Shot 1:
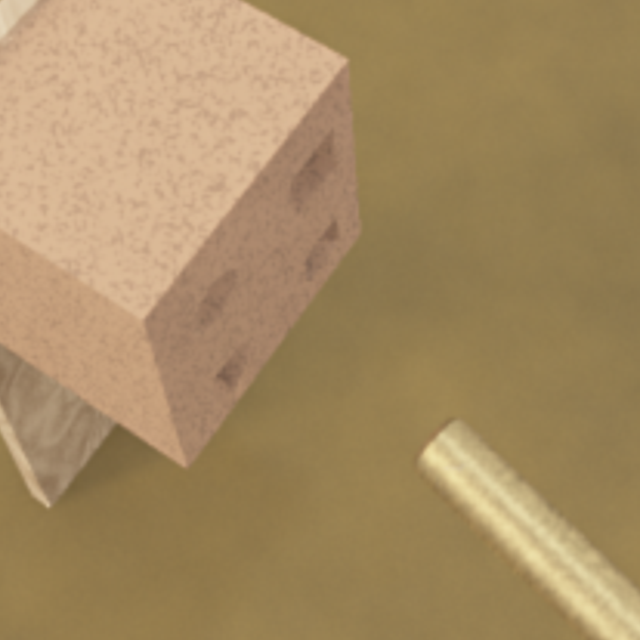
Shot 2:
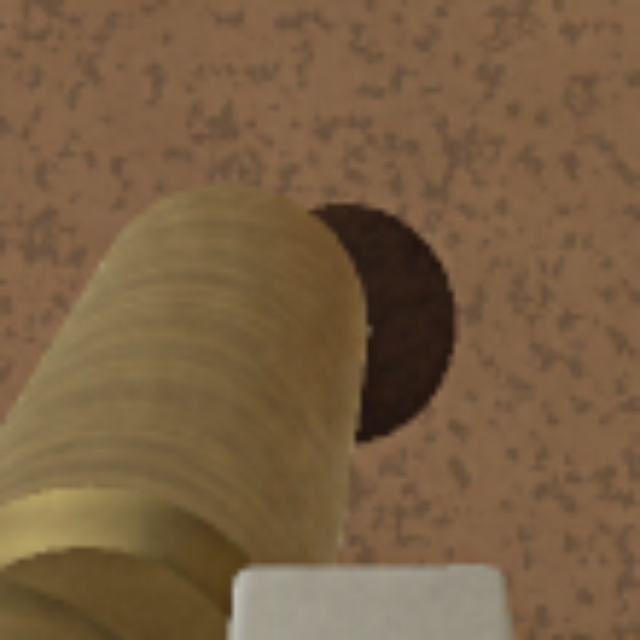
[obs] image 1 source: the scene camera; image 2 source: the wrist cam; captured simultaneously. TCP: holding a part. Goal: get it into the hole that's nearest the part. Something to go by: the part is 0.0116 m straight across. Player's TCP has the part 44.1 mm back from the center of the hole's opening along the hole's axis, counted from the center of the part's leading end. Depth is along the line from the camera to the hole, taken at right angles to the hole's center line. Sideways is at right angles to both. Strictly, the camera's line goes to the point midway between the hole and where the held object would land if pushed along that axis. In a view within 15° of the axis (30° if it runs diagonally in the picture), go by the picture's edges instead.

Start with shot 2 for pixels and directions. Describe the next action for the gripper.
Swing the part's back end 4 degrees left and 11 degrees up in the image, pivoting on its leading end. Then guide it straight in.
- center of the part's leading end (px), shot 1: [432, 440]
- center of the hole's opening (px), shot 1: [215, 301]
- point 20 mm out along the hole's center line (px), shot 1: [311, 362]
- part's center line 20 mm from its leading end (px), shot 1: [524, 529]
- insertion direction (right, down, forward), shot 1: [-0.83, -0.43, 0.35]
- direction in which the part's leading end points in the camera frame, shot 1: [-0.71, -0.59, 0.38]
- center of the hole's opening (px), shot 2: [342, 323]
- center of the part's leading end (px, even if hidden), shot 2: [228, 324]
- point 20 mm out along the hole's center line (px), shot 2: [298, 322]
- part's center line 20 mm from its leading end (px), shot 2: [187, 440]
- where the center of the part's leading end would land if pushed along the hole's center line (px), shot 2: [343, 326]
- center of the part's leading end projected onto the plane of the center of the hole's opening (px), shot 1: [214, 302]
